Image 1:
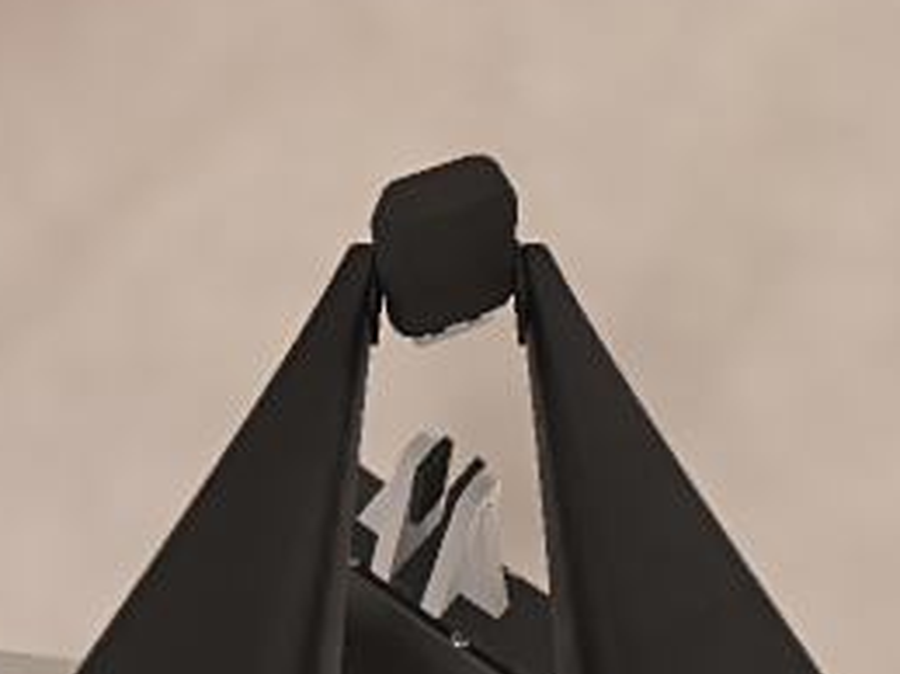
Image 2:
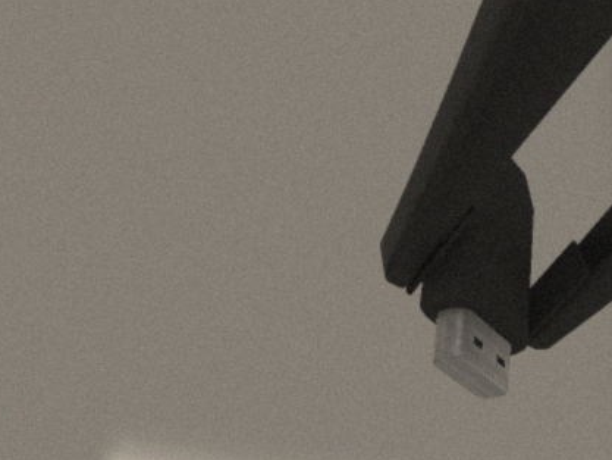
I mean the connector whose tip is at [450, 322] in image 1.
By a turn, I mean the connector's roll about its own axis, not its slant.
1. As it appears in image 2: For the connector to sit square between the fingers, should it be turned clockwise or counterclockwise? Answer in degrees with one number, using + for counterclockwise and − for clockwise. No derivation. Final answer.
22
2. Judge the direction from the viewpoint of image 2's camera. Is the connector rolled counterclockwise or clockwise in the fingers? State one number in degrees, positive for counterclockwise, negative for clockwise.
-22
